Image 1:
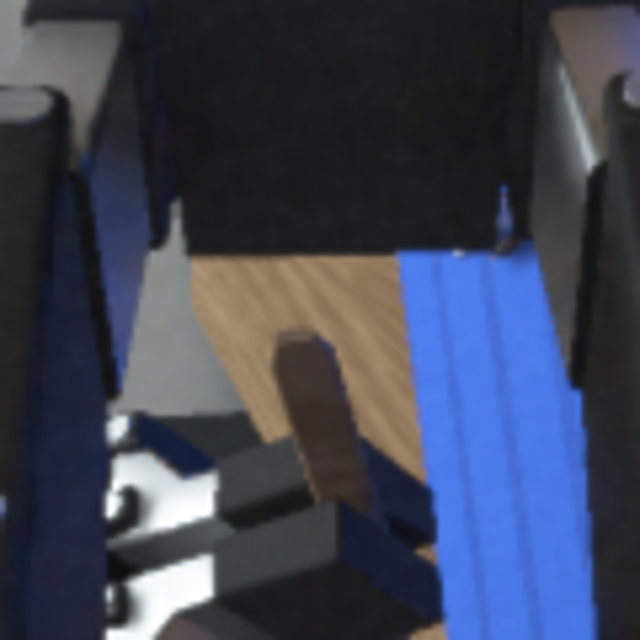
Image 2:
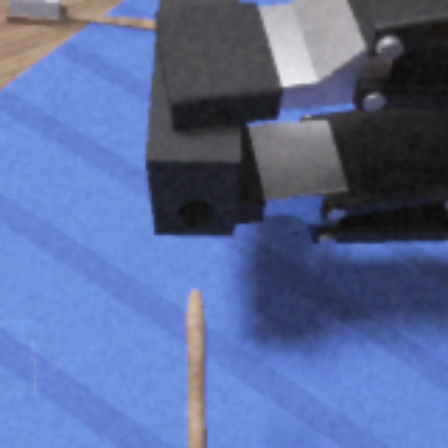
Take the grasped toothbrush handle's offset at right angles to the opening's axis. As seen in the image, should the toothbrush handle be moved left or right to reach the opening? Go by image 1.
Right
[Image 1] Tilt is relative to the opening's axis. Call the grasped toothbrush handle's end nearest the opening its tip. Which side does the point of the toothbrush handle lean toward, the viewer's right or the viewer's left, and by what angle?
The viewer's left, 9°
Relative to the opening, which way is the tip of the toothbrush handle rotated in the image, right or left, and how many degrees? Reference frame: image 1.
Left, 9 degrees
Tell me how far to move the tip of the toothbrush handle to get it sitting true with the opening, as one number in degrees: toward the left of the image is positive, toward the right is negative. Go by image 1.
-9°
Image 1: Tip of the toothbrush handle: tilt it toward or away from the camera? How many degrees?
Toward, 2°
